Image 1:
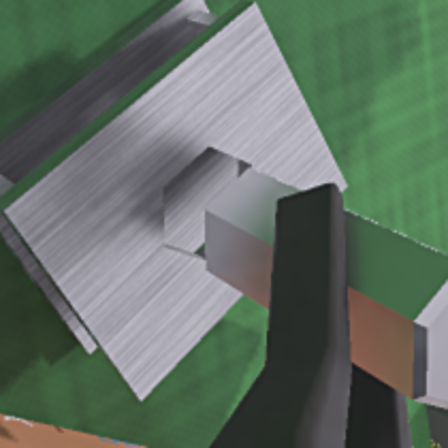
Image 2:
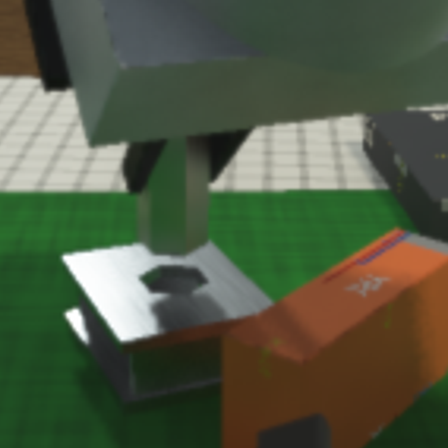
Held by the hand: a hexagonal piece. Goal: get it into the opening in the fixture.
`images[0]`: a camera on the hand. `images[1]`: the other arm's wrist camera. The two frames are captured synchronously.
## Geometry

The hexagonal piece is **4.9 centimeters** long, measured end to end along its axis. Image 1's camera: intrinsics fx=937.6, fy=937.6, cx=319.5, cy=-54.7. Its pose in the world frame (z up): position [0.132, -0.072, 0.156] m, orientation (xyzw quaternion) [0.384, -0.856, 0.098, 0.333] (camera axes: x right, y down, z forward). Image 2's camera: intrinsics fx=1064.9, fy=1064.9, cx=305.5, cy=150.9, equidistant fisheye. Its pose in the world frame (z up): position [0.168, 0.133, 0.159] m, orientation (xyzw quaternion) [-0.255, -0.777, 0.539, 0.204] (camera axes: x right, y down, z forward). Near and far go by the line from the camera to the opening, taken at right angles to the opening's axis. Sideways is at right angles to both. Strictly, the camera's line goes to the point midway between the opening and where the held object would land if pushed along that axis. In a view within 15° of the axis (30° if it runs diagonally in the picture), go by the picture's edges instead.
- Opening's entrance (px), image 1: (209, 204)
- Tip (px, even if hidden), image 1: (245, 223)
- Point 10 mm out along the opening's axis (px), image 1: (242, 222)
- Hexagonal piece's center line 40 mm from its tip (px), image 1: (419, 315)
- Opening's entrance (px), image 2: (173, 279)
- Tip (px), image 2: (173, 244)
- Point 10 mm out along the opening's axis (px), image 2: (173, 247)
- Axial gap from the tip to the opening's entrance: 10.8 mm
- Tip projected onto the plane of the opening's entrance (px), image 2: (173, 279)
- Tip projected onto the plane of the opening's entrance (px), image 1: (209, 204)

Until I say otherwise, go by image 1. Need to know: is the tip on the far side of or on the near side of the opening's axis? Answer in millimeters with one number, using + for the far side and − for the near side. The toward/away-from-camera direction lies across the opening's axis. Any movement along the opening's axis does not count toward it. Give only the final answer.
0.0
